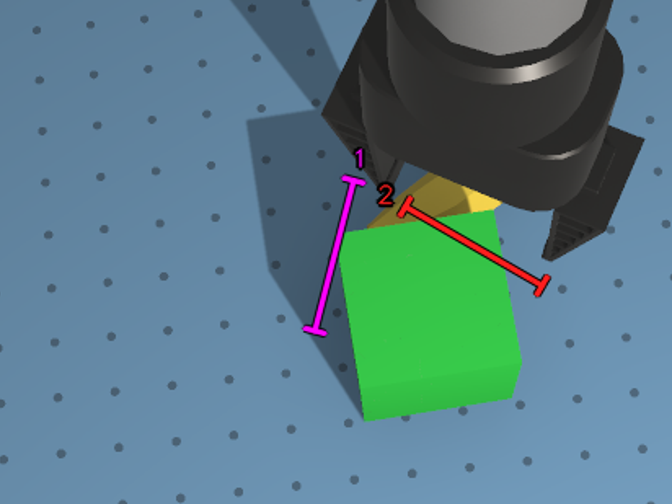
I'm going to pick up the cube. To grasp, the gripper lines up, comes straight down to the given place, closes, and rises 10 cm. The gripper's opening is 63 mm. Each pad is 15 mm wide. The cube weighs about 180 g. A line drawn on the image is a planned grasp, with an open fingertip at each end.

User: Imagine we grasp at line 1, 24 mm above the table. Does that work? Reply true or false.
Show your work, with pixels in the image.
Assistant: Open fingertips: [314, 330] and [353, 180]
Way in: clear.
The fingers overlap it by 35 mm from their tips.
They meet a corner or a slope.
That's too steep for friction to hold.
Answer: false
